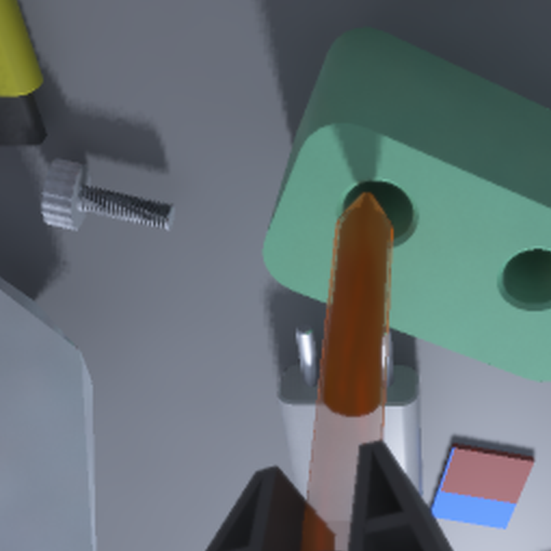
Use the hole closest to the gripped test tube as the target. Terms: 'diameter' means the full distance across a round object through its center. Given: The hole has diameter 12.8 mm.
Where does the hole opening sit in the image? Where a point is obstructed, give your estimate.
[377, 214]
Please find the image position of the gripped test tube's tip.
[366, 197]
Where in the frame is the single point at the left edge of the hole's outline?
[342, 208]
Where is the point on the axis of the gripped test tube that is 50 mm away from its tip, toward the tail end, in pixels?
[349, 418]
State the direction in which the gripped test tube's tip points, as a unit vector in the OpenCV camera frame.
[0.00, -0.77, 0.63]
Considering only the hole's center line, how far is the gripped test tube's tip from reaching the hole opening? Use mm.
0.3 mm
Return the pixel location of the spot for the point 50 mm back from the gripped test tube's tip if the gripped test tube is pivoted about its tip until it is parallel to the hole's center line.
[334, 391]
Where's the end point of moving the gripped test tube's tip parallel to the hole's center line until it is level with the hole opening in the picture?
[366, 196]
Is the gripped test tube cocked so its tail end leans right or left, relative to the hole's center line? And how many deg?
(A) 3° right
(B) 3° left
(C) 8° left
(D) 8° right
A
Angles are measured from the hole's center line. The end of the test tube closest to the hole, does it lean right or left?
It leans left.
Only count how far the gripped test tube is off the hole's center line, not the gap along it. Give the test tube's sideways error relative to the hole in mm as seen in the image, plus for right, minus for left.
-2.3 mm
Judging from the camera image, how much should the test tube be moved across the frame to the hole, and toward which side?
2.3 mm toward the right
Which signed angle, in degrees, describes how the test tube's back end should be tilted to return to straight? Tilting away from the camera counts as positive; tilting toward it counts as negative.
-6°
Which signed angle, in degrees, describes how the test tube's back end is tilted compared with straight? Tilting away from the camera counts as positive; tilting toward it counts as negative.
+6°
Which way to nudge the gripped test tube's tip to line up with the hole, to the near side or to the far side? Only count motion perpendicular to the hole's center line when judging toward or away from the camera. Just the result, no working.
Far side
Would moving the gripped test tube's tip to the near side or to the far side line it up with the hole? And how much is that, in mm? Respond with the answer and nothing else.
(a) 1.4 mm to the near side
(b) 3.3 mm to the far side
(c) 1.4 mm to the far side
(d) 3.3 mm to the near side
b
